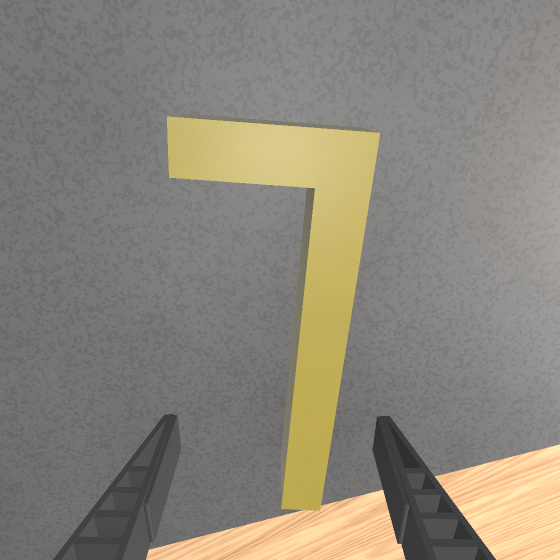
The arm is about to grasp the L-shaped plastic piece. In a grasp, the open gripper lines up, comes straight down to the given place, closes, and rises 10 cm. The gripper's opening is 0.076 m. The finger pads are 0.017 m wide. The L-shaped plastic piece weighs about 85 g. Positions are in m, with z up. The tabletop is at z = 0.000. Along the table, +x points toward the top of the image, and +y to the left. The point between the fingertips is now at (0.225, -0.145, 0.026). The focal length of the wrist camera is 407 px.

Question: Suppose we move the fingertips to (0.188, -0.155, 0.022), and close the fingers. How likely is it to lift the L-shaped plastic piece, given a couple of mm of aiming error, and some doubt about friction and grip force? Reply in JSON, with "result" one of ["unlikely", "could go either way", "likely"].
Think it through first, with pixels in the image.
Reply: Open fingertips: (213, 489) and (387, 490)
Their height above the table: 0.022 m
Way in: clear.
The fingers overlap it by 0.008 m from their tips.
Width at the pads: 0.016 m
Once gripped, the pads press on it head-on.
Weight: about 85 g
Center of mass: (303, 301), 0.086 m horizontally from the middle of where it's gripped
The pads can hold that.
Answer: {"result": "likely"}
